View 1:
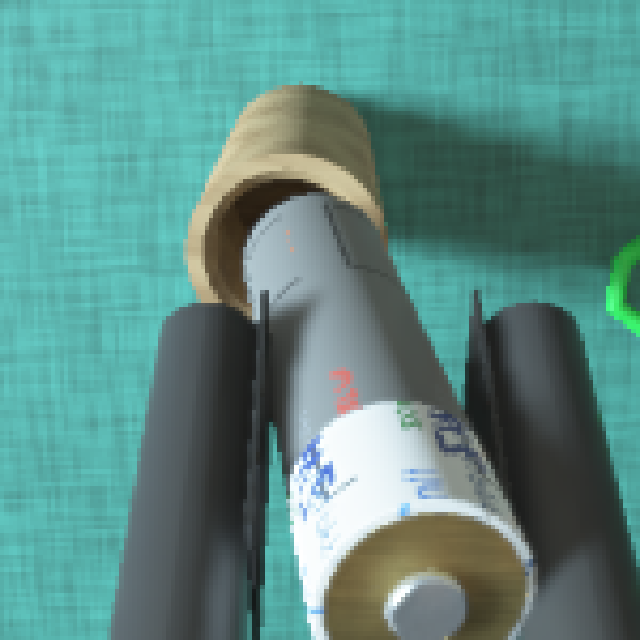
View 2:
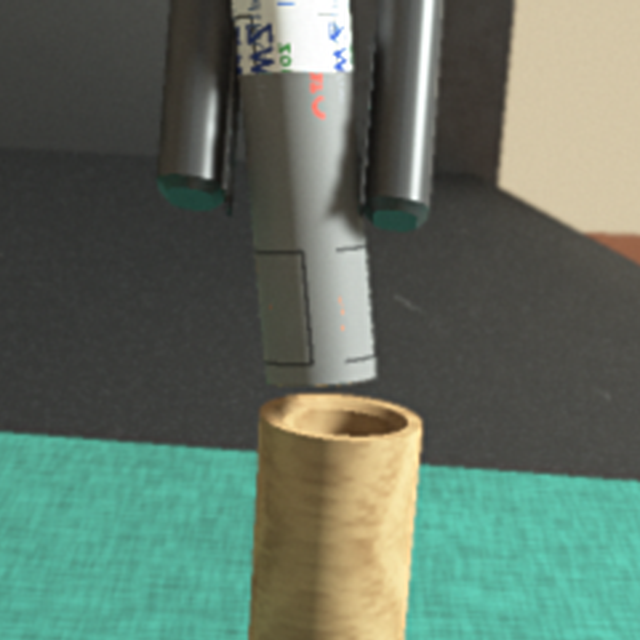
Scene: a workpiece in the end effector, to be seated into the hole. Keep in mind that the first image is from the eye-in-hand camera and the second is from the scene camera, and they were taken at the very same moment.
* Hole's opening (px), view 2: [341, 416]

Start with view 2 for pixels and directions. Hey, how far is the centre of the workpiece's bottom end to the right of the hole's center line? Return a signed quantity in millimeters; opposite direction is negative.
-3.8

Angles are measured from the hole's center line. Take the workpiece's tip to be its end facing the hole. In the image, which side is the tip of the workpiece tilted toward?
Right

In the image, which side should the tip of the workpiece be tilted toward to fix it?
Left
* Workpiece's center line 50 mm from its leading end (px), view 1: [388, 487]
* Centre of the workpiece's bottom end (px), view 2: [321, 380]

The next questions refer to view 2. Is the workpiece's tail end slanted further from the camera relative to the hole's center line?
Yes

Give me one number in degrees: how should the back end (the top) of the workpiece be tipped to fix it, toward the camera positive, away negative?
+8°
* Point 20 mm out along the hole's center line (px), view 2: [349, 302]
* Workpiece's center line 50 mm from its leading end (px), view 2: [295, 75]
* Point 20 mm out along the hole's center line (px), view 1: [280, 299]
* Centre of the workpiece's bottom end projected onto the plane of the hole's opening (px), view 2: [319, 416]
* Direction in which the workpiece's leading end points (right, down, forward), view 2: [0.04, 0.97, 0.25]
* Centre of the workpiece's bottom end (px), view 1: [314, 258]
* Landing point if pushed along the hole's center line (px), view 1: [314, 245]
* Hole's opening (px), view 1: [287, 252]

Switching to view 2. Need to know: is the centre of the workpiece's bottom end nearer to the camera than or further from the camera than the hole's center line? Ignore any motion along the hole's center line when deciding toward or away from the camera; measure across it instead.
Nearer

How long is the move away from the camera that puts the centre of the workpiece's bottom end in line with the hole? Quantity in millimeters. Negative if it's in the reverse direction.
0.9

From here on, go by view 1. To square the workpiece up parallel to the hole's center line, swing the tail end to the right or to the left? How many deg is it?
Left, 9°

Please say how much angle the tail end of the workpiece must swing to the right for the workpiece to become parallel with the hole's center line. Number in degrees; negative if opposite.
-9
